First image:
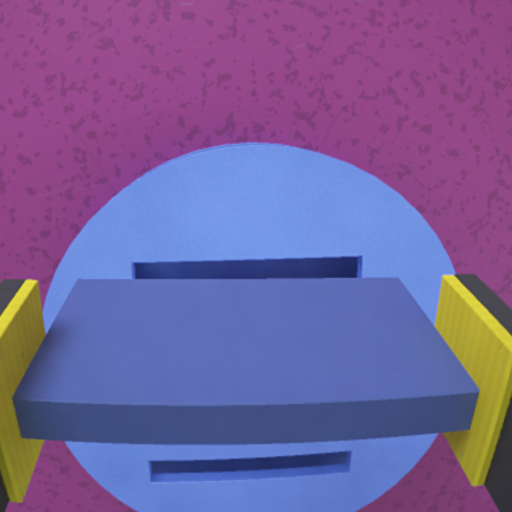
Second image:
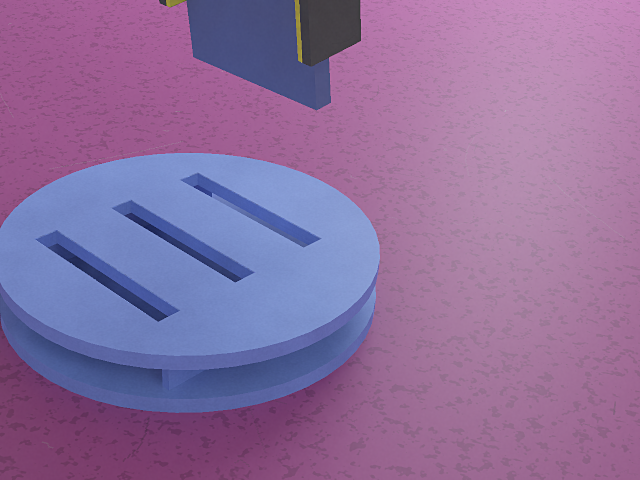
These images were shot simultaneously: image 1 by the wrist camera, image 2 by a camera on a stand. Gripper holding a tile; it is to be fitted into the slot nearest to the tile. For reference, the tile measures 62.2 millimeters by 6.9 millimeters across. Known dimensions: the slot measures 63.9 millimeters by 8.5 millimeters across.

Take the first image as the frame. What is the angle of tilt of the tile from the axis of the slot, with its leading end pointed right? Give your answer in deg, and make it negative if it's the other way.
1
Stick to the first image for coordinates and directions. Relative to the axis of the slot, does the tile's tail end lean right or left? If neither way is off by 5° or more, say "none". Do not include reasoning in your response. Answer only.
none
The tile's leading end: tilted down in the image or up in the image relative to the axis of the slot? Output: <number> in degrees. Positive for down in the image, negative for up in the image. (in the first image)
-7
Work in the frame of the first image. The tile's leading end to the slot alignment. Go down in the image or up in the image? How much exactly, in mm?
down, 8.8 mm
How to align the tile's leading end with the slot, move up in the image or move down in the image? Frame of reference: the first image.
down
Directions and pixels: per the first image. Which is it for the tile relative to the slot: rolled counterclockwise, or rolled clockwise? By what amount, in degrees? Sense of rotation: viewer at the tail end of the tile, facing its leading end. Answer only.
clockwise, 1°
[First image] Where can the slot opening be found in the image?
(249, 275)
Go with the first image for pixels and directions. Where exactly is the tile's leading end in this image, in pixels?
(239, 295)
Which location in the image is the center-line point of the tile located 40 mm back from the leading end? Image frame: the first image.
(250, 423)
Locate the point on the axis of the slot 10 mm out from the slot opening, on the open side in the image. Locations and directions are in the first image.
(251, 285)
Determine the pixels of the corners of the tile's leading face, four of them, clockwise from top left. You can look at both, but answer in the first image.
(77, 278), (397, 276), (394, 308), (81, 310)
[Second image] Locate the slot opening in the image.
(247, 207)
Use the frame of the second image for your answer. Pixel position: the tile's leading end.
(259, 79)
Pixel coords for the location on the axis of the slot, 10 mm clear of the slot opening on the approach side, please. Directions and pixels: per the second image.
(248, 183)
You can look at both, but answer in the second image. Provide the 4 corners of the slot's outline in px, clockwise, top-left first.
(180, 179), (197, 172), (320, 238), (303, 247)
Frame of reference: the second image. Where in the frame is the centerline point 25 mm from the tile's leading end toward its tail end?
(253, 12)
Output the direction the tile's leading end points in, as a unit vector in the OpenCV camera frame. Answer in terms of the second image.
[0.05, 0.82, 0.57]
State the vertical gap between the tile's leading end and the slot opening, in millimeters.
45.7 mm
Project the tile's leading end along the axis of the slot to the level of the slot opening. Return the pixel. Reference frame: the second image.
(255, 194)
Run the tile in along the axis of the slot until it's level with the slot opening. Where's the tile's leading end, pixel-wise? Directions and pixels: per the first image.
(229, 243)
